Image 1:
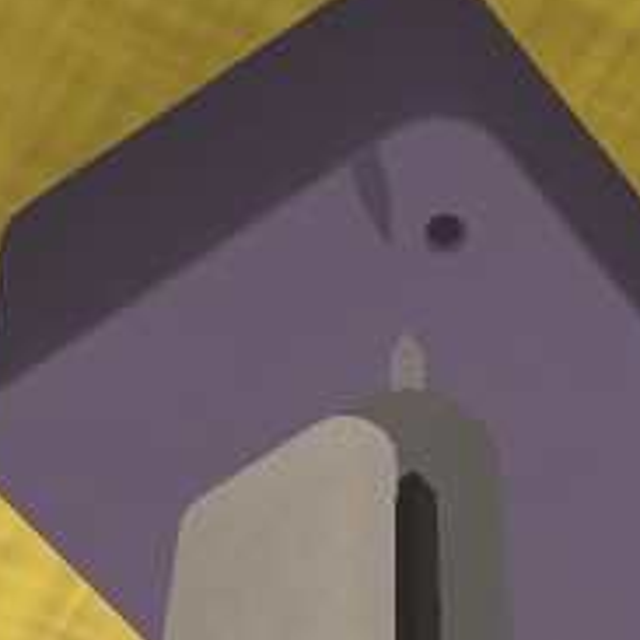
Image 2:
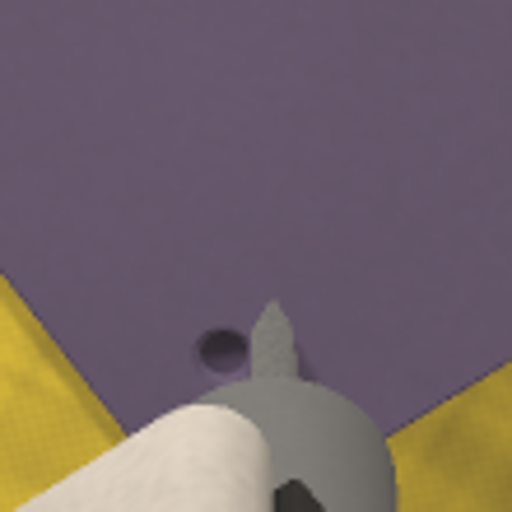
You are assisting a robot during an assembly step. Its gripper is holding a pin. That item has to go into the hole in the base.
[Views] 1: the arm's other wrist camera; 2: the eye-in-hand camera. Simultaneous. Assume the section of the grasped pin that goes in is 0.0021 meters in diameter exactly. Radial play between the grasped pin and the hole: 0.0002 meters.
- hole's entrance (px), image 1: [444, 233]
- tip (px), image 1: [406, 333]
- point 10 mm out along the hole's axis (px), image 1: [457, 321]
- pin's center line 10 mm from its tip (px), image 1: [407, 417]
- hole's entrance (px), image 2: [223, 356]
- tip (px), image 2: [273, 302]
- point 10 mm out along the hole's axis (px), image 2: [207, 453]
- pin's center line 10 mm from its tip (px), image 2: [272, 415]
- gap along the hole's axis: 4.0 mm
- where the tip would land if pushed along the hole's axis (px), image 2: [277, 267]
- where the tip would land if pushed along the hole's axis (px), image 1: [403, 298]
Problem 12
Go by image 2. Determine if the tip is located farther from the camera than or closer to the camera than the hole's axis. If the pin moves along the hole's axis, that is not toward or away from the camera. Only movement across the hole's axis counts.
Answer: closer
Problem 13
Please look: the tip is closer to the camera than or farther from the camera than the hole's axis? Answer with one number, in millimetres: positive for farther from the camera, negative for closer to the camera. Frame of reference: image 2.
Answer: -5.3
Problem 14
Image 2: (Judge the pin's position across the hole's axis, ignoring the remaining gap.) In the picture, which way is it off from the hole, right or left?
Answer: right
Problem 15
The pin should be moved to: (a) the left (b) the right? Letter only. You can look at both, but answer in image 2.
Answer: a
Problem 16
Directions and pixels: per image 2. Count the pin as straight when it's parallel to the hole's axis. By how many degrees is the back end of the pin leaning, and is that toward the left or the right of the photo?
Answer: 4°, toward the right.
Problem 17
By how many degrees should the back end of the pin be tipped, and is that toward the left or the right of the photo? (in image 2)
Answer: 4°, toward the left.
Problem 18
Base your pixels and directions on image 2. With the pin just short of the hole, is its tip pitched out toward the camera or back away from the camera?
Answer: Out toward the camera
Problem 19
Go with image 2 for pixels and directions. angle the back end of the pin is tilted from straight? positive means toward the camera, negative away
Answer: -4°
